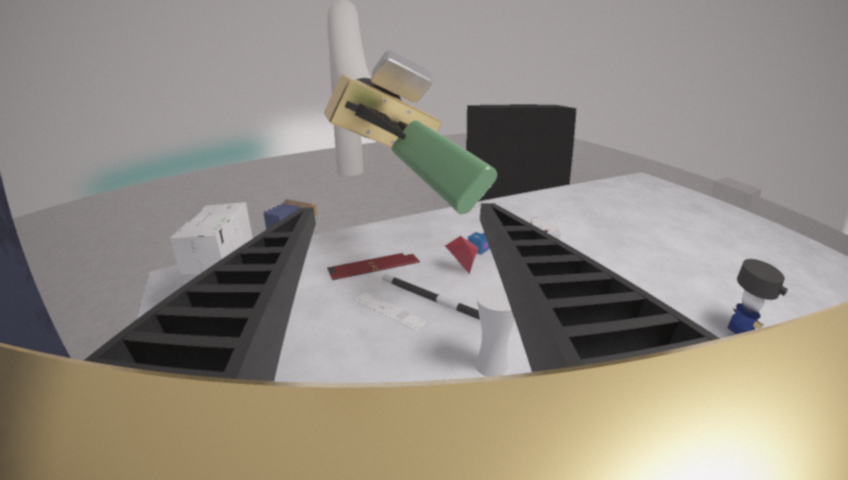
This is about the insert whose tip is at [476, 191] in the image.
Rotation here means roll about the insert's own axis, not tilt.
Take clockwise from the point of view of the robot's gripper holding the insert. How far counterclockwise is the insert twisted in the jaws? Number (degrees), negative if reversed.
13
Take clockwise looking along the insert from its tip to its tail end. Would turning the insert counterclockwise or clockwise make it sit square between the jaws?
Counterclockwise
